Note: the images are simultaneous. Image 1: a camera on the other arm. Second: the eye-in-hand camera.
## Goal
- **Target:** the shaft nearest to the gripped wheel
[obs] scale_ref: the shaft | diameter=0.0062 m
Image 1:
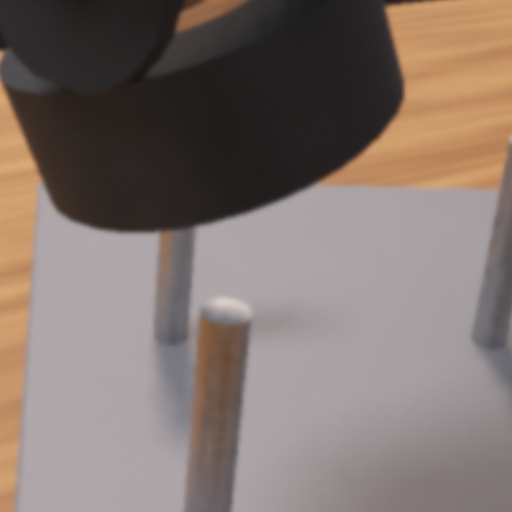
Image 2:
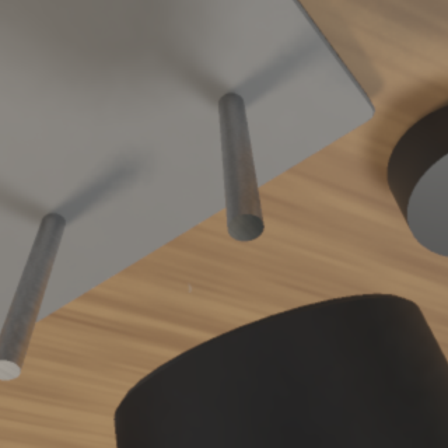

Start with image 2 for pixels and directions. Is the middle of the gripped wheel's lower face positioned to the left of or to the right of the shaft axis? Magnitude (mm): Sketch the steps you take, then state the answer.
Leading end at [271, 364], shaft at [245, 228]
Gap along the axis ≈ 22.2 mm
Pushed straight on, it lands at [254, 234]
Its miss has a component of 7.4 px to the right
Scale that way ≈ 5.94 px/mm
Offset = 7.4 / 5.94 = 1.2 mm
Answer: Right, 1.2 mm
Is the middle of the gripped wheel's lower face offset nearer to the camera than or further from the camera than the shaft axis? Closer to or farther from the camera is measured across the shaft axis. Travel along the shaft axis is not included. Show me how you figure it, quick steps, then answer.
Image 2: leading end at [271, 364], shaft at [245, 228]
Image 1: leading end at [223, 137], shaft at [225, 311]
Let g be the gap along the axis, d the offset away from image 2's camera, and s the offset to the right in image 2
s ≈ 1.2 mm
In image 2 it looks 17.1 mm out along the axis: 0.72 g + 0.7 d - 0.01 s = 17.1
In image 1 it looks -2.0 mm across the axis (right is positive): -0.93 d - 0.36 s = -2.0
Solving: g = 22.1 mm, d = 1.7 mm
Answer: Further
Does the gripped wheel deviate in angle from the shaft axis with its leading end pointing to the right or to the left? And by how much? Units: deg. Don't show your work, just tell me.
Left, 11°
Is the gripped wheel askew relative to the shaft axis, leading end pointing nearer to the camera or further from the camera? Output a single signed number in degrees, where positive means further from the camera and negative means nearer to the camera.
-19
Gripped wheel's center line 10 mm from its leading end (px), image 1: [196, 55]
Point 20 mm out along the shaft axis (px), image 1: [240, 155]
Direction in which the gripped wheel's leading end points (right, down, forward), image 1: [0.32, 0.85, 0.42]
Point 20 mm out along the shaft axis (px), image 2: [259, 341]
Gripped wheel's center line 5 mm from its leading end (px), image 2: [285, 408]
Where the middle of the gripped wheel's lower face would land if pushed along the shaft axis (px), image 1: [208, 312]
